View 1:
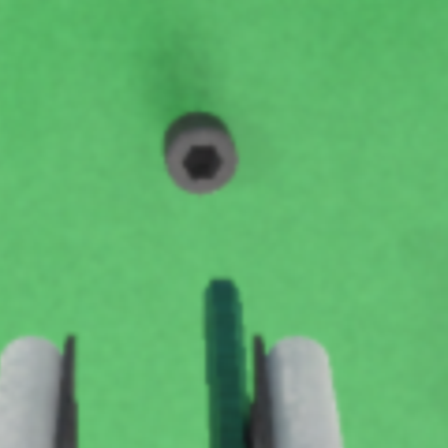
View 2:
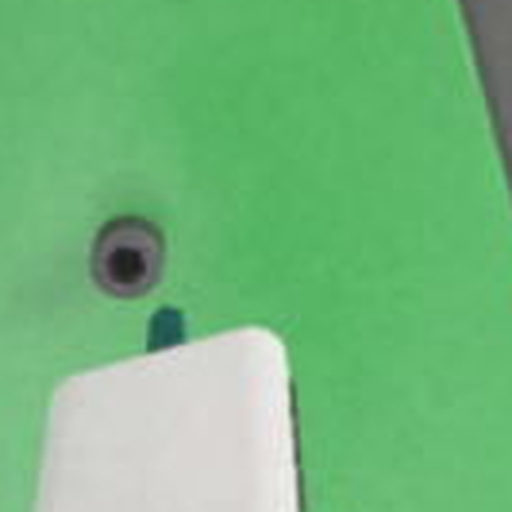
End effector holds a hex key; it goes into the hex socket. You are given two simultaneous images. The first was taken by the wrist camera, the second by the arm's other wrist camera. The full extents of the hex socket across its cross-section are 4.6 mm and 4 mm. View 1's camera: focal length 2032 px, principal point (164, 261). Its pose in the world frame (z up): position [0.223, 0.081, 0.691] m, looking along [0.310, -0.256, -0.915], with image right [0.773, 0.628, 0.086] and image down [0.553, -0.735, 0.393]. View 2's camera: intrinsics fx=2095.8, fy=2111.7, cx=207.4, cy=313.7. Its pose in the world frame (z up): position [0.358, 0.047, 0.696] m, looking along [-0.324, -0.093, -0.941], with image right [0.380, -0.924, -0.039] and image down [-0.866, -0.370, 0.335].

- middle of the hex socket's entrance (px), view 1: (202, 162)
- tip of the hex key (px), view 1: (221, 291)
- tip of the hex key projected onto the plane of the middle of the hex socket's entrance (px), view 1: (199, 212)
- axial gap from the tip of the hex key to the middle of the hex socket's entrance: 21 mm

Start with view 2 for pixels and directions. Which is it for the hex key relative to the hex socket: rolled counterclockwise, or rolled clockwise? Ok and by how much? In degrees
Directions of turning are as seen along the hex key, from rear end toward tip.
0.5° clockwise
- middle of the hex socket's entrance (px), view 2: (126, 265)

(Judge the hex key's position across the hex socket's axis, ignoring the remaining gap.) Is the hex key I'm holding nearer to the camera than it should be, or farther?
It's nearer than it should be.
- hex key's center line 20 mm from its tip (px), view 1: (227, 386)
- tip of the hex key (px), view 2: (168, 321)
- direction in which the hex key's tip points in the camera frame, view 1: [0.00, -0.41, 0.91]
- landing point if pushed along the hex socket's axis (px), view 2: (179, 253)
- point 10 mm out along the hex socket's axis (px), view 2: (118, 297)

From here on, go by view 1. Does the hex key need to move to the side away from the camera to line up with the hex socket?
No

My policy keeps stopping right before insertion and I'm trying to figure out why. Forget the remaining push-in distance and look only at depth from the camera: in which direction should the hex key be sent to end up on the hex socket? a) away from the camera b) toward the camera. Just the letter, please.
b
